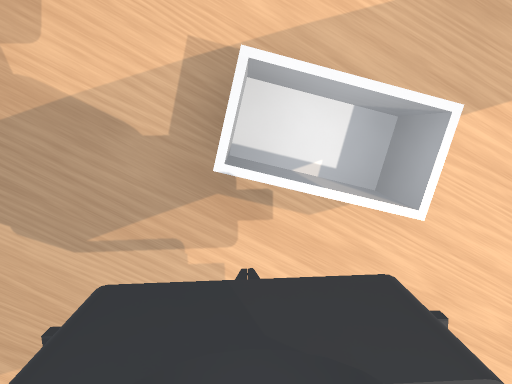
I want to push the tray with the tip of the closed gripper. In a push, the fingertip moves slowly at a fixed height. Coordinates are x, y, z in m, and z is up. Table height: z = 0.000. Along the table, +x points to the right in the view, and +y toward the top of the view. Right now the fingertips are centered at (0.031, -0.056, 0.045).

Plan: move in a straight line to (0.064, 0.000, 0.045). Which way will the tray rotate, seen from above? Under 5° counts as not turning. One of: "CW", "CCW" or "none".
none
